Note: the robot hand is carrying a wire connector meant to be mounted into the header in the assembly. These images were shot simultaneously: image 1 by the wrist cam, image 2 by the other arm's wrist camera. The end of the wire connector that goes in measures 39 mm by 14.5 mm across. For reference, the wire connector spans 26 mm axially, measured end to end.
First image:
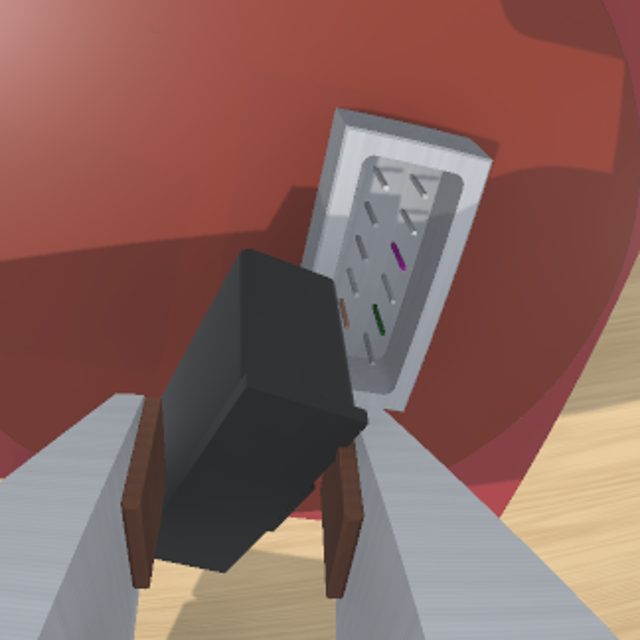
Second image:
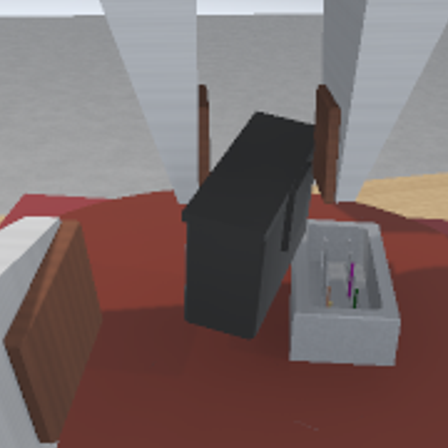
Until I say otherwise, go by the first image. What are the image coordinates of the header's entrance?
(381, 286)
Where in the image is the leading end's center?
(234, 355)
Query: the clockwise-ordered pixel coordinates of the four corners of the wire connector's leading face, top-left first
(243, 244), (338, 279), (227, 438), (149, 417)
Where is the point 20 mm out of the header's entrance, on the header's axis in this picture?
(407, 361)
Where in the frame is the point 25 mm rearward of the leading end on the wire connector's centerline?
(233, 492)
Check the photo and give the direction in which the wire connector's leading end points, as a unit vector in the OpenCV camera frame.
[0.03, -0.78, 0.63]
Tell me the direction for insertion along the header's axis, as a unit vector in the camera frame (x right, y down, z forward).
[0.05, -0.64, 0.76]
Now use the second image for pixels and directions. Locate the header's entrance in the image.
(341, 262)
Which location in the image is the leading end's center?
(249, 271)
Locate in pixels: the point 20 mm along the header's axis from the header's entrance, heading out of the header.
(350, 181)
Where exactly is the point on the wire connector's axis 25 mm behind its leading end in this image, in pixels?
(259, 170)
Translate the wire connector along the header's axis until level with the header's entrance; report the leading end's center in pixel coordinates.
(248, 287)
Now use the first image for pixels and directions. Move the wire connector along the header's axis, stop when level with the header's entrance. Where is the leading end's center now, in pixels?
(234, 341)
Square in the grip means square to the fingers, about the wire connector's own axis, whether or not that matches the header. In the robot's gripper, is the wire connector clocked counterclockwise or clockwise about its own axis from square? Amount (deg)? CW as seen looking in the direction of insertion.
clockwise, 23°
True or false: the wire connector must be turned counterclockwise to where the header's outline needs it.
True
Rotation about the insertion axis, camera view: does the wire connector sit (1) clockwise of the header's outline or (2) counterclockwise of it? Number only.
1
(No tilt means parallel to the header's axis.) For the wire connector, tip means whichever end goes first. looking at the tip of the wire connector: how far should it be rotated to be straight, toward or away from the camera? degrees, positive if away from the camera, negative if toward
+11°
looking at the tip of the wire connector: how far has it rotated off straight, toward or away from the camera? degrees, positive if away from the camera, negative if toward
-11°
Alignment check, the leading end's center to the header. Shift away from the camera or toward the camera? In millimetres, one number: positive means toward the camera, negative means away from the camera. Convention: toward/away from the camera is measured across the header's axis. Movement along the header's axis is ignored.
6.3
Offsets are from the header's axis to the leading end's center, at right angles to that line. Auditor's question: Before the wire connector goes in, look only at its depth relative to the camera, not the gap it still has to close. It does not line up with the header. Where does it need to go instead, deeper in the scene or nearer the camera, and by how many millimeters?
Nearer the camera, 6.3 mm
